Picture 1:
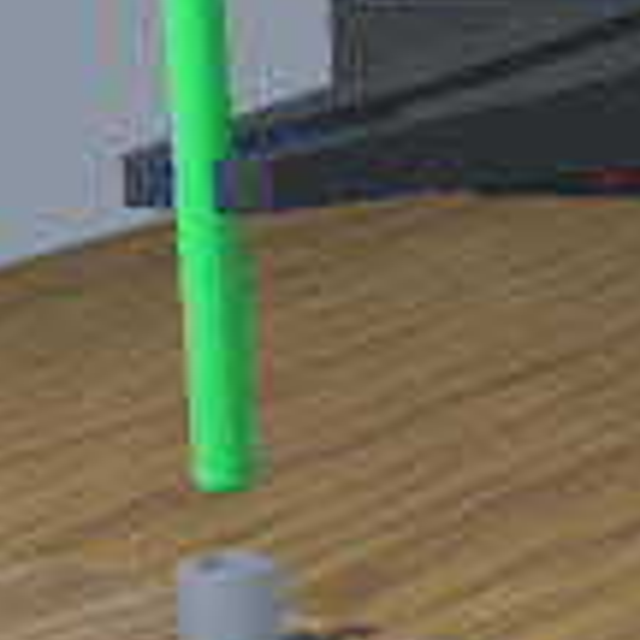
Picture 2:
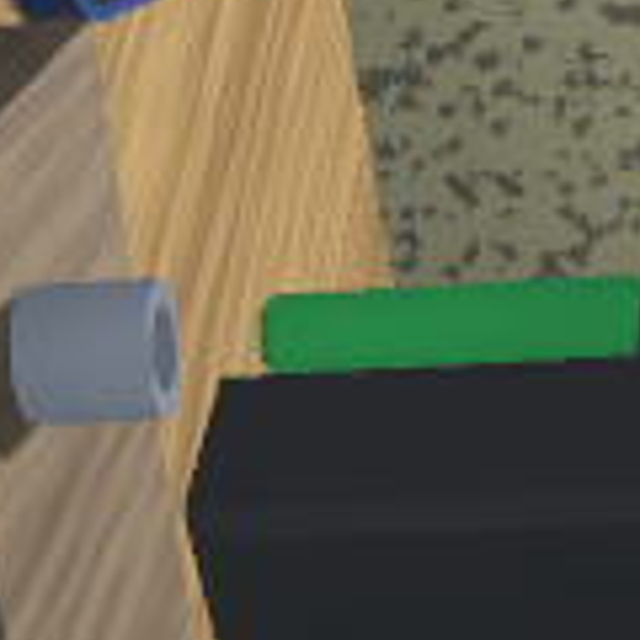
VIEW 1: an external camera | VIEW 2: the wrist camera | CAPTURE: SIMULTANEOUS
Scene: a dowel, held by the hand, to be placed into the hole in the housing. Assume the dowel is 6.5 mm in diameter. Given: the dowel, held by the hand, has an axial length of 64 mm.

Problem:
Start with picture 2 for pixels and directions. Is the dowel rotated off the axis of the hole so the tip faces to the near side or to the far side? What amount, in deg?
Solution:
0.0°
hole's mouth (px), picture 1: (225, 563)
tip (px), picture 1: (224, 491)
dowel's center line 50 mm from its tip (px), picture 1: (194, 27)
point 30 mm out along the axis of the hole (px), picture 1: (207, 292)
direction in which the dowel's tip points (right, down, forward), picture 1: [0.08, 0.95, 0.29]
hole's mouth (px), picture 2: (164, 348)
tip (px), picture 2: (264, 336)
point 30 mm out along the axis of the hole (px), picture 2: (546, 328)
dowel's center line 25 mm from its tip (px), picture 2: (587, 319)
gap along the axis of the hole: 0.0081 m
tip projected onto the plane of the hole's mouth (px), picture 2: (162, 341)
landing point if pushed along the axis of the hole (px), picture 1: (229, 563)
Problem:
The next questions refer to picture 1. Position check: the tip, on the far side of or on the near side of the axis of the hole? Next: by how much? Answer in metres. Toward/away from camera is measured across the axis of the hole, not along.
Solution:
near side, 0.0004 m
